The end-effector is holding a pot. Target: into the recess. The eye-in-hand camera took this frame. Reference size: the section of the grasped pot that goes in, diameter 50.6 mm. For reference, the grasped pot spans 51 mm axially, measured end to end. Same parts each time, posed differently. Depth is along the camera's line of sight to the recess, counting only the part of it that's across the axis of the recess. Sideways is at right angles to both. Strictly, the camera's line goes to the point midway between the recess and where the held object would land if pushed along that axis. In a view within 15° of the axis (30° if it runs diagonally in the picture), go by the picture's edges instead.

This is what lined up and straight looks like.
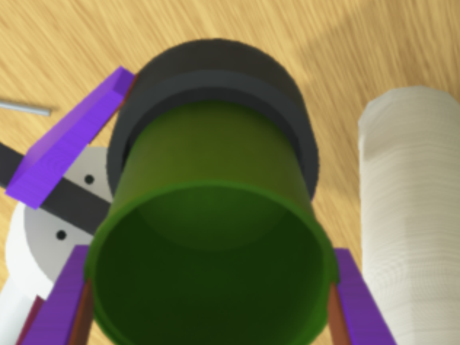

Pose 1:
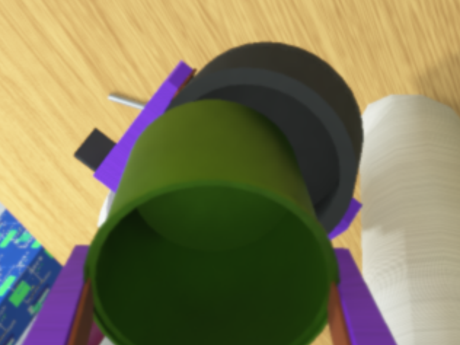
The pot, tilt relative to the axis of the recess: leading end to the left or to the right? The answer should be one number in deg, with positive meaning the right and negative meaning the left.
-15
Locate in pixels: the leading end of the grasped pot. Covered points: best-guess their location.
[212, 181]
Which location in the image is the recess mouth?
[249, 171]

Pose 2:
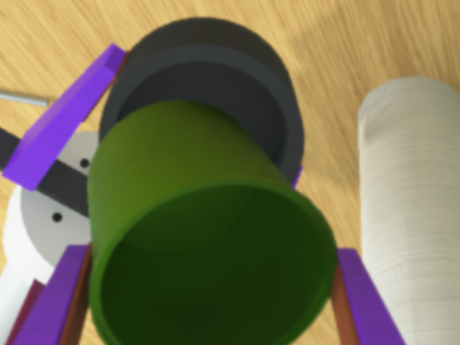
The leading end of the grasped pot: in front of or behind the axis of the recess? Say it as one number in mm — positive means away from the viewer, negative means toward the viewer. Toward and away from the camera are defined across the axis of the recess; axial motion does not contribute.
3.8
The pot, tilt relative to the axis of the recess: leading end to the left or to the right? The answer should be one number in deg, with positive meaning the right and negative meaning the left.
-14
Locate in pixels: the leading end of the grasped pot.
[174, 182]
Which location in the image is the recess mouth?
[201, 148]

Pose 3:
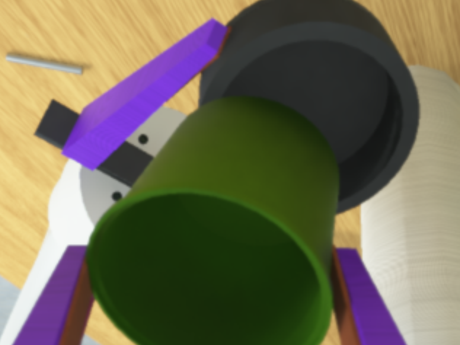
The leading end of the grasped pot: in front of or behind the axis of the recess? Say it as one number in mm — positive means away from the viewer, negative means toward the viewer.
6.2
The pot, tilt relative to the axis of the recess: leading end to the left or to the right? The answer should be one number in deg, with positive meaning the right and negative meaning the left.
14
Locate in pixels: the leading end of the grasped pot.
[250, 177]
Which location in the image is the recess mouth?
[306, 132]

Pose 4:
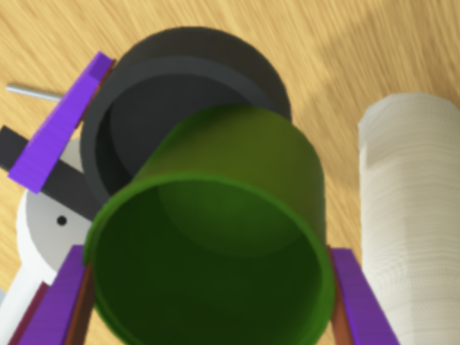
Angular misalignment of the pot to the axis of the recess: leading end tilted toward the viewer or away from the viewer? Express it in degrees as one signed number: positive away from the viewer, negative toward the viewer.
1
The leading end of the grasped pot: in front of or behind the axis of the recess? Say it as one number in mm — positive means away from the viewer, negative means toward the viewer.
1.7
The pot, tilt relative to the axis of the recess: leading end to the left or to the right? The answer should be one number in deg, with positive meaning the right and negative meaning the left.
5
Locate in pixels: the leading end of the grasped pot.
[237, 186]
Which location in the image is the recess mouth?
[184, 162]

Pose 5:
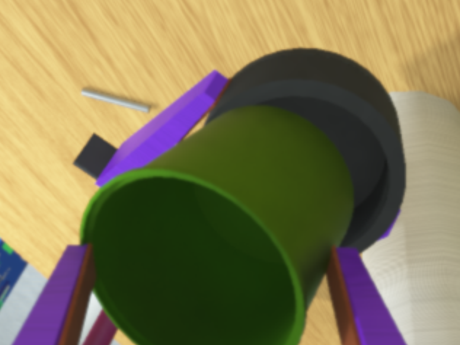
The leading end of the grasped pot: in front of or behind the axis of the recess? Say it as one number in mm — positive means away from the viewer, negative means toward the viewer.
-0.7
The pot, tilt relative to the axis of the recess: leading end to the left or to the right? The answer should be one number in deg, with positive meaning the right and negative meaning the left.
16
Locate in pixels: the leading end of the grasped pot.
[267, 190]
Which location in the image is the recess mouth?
[294, 184]

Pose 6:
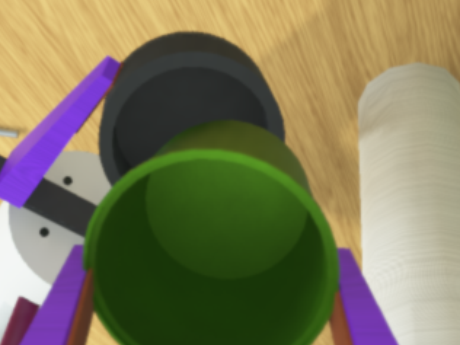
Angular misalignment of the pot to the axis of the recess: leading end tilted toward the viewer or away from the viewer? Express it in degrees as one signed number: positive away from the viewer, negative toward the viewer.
11
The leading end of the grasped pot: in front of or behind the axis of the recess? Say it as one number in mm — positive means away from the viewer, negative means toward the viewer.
6.0
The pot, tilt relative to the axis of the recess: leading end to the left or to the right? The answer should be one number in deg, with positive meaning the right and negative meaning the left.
9
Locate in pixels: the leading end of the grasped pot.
[225, 204]
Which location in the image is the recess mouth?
[192, 147]

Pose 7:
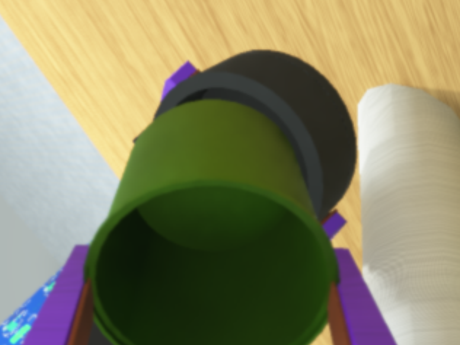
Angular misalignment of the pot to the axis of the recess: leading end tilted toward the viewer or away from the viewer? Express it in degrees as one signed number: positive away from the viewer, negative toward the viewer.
22
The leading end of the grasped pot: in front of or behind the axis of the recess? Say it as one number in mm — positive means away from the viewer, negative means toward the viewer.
-5.8
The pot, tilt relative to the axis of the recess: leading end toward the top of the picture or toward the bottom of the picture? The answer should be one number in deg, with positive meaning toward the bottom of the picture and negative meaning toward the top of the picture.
-23
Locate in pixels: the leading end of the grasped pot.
[212, 181]
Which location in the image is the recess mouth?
[229, 172]
